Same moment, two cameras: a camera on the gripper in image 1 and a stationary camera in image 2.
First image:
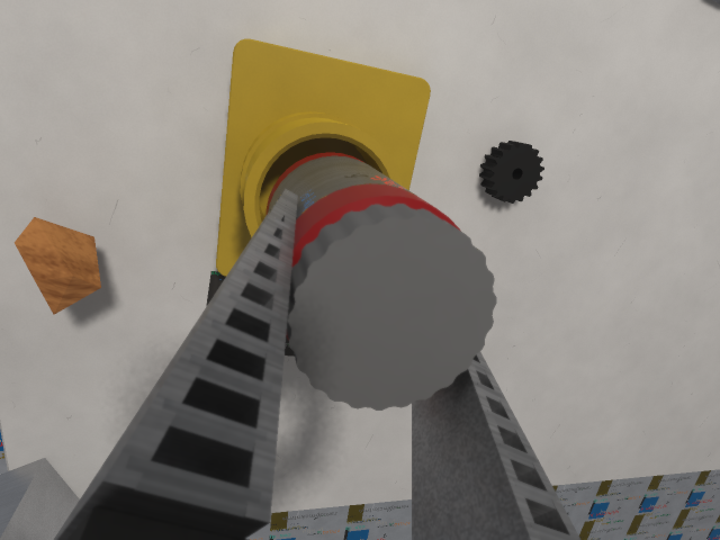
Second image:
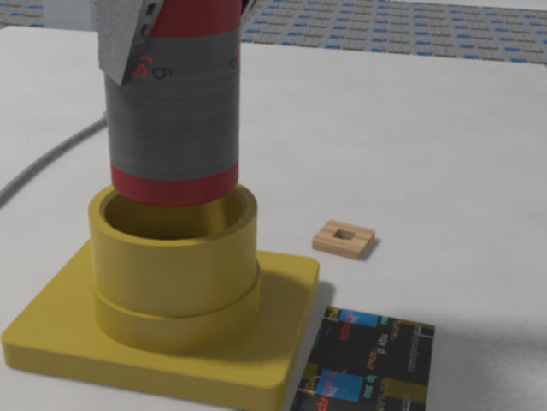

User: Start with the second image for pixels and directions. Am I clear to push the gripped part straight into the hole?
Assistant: Yes. It's lined up and straight, so guide it straight in.
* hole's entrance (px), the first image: [326, 206]
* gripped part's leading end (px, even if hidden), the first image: [329, 215]
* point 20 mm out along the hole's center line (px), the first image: [334, 217]
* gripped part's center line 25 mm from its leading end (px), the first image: [340, 232]
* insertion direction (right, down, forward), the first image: [-0.23, -0.37, 0.90]
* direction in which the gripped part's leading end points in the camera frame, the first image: [-0.23, -0.37, 0.90]
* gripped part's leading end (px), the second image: [175, 181]
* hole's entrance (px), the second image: [174, 204]
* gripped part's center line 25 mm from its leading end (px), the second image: [174, 126]
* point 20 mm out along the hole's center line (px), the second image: [172, 162]
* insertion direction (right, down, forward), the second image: [-0.03, 0.89, 0.45]
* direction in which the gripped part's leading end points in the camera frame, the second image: [-0.04, 0.90, 0.44]
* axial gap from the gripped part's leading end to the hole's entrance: 0.0116 m
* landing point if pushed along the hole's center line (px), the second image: [176, 205]
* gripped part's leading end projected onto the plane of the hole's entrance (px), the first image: [325, 209]
